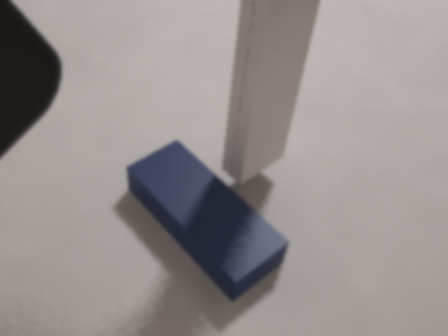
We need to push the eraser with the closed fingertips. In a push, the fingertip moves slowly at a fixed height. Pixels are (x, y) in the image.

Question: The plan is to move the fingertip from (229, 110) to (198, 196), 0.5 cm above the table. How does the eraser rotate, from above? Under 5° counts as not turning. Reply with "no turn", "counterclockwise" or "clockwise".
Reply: counterclockwise
